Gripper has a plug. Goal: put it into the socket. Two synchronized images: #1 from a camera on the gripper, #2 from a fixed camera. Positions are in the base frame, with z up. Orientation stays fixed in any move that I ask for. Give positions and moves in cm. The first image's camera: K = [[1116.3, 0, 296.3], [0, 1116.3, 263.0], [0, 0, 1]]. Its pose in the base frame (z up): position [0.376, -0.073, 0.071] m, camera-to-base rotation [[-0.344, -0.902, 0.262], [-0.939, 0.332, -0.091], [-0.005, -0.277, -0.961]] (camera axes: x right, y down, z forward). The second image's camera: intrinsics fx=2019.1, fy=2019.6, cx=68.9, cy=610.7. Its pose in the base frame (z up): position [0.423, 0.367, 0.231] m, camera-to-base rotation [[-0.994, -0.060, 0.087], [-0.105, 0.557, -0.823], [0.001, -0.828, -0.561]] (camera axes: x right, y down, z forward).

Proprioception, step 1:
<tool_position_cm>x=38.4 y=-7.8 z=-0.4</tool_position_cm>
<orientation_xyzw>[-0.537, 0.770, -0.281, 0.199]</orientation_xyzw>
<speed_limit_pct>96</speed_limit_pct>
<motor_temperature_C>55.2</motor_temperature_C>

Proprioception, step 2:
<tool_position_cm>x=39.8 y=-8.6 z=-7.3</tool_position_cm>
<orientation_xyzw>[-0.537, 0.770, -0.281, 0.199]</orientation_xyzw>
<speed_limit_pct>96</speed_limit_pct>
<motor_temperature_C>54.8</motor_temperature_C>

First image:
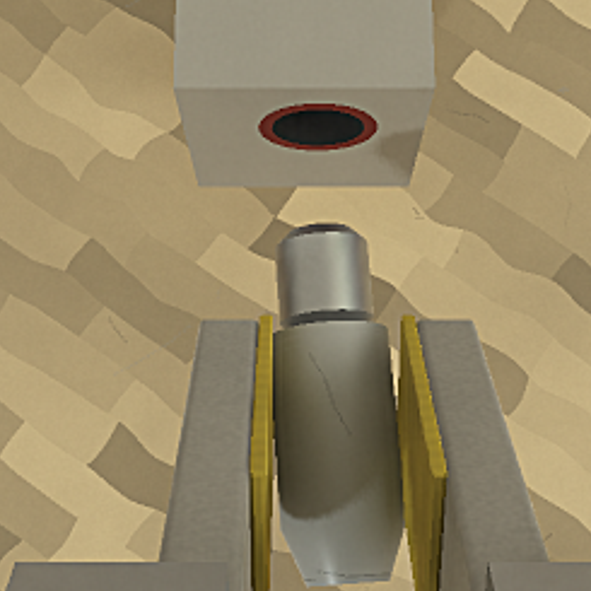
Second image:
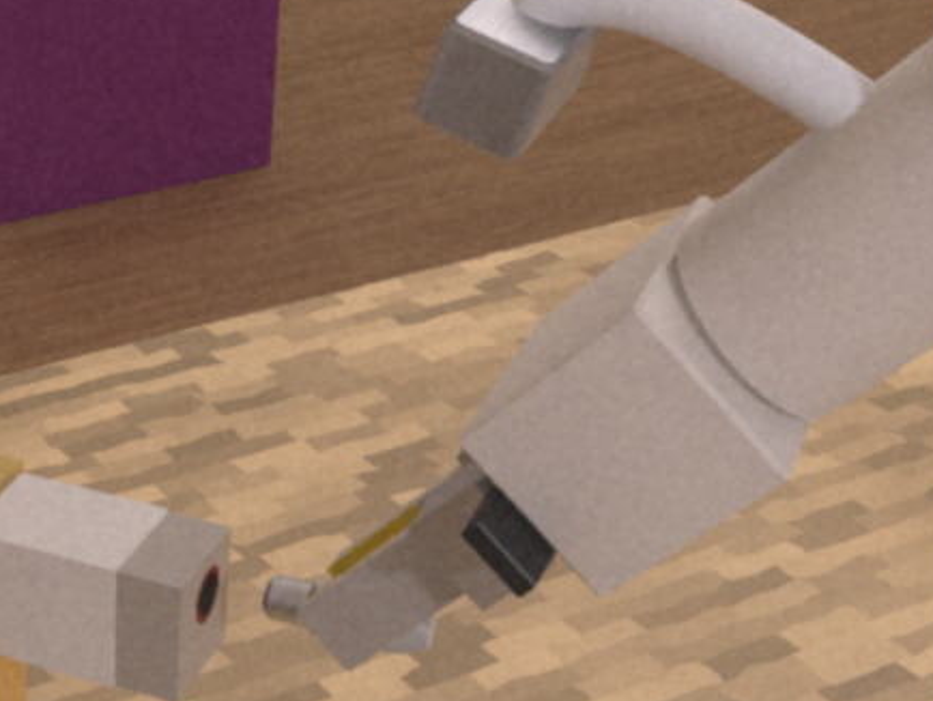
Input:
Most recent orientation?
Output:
[-0.537, 0.770, -0.281, 0.199]
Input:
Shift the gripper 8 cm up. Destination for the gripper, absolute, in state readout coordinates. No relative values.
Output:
x=39.8 y=-8.6 z=0.7
